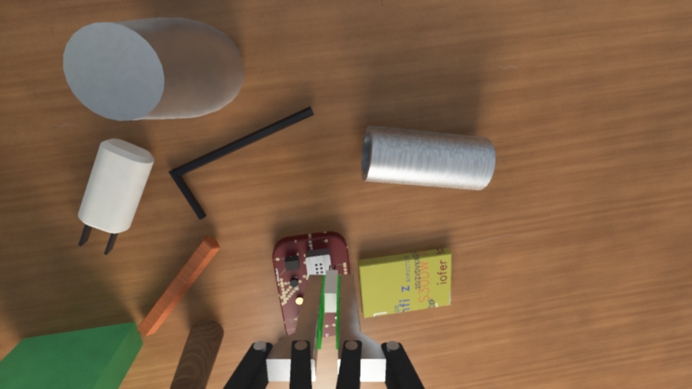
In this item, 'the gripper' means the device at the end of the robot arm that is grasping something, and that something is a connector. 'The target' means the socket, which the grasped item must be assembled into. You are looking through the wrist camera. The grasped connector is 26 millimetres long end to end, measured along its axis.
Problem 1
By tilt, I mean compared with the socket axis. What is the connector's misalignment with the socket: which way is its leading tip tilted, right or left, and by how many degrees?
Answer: Right, 7 degrees

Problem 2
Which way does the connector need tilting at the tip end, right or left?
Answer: Left

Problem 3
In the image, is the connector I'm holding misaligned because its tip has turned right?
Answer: Yes

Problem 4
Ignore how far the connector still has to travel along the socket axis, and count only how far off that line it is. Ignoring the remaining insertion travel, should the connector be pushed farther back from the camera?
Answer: Yes.

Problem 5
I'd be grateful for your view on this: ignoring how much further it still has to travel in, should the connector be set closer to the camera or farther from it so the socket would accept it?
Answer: farther

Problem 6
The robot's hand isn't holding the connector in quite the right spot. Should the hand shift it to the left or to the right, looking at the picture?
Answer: It should shift it to the left.

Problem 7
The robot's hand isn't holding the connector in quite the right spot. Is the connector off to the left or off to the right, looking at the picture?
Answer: It's off to the right.
